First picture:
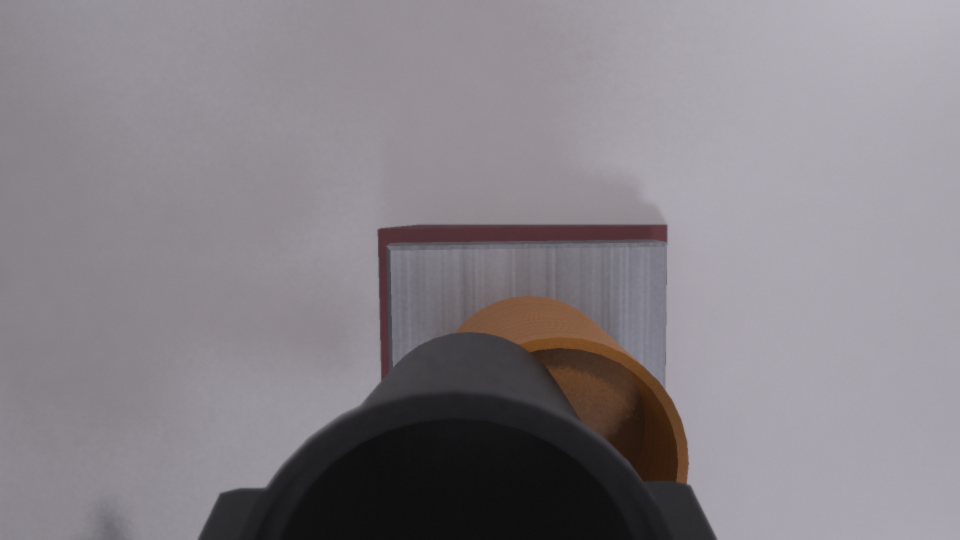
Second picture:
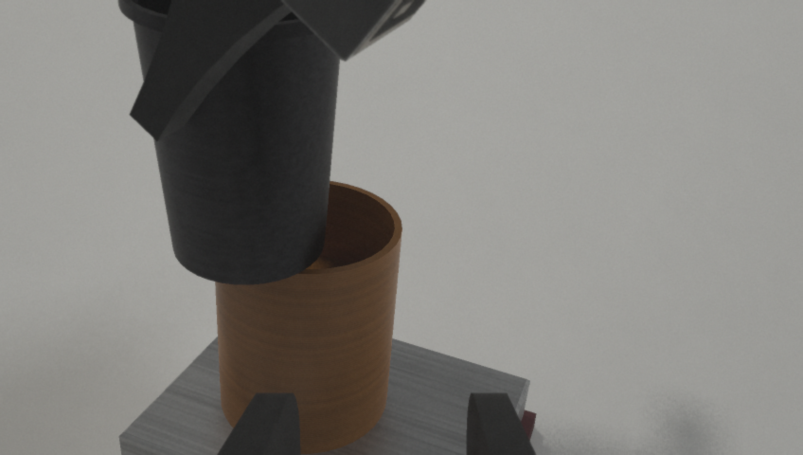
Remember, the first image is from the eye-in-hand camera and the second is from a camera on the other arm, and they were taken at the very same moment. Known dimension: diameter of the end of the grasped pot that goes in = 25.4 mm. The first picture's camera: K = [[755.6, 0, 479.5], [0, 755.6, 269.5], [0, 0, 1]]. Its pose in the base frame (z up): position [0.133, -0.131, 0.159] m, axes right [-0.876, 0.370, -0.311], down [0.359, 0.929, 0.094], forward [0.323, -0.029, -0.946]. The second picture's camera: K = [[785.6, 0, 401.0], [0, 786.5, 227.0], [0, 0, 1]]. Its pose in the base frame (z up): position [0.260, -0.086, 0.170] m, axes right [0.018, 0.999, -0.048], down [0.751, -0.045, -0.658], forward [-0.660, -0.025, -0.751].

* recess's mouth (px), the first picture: [558, 466]
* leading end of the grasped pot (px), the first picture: [469, 429]
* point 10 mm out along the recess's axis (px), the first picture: [570, 497]
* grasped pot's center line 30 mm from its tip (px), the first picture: [461, 535]
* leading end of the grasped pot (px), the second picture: [249, 240]
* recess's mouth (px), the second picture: [308, 221]
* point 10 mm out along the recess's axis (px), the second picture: [309, 172]
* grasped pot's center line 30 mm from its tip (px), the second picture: [242, 73]
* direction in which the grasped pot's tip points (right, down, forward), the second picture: [-0.07, 0.84, 0.54]
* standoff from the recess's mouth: 0.07 cm
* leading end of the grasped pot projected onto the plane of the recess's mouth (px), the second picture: [250, 243]
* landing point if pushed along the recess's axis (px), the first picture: [469, 428]
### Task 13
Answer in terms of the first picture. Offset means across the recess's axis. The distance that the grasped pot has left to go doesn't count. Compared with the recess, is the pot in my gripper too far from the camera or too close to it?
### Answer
It's too close to the camera.
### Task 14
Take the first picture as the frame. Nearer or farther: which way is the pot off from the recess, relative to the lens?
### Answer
Nearer
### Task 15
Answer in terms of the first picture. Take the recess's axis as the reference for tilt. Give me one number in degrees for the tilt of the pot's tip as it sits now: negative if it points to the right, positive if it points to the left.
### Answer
-2°
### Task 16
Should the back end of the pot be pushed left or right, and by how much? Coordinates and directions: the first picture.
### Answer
Right, 2°
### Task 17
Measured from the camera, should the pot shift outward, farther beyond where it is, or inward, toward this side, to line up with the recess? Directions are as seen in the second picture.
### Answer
Outward
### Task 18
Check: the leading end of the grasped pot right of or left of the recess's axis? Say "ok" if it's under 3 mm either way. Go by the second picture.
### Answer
left
